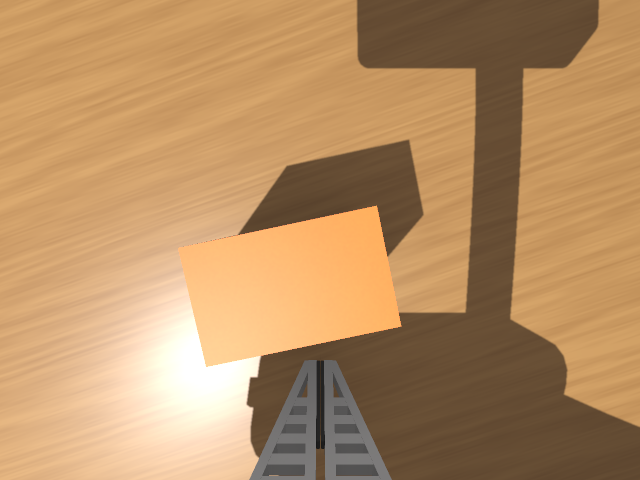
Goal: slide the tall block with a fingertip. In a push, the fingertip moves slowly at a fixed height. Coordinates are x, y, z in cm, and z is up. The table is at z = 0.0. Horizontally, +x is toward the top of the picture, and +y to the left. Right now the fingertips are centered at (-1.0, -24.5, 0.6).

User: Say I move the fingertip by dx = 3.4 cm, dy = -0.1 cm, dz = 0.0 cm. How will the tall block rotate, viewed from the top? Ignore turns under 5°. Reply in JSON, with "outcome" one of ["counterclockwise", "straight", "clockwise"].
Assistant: {"outcome": "counterclockwise"}
